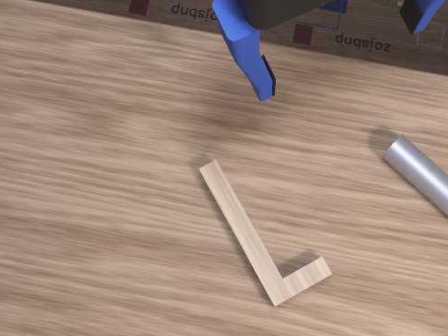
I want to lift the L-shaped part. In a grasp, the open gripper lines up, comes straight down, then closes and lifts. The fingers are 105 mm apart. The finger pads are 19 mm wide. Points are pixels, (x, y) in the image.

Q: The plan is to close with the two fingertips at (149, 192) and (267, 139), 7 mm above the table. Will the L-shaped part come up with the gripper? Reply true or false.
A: true
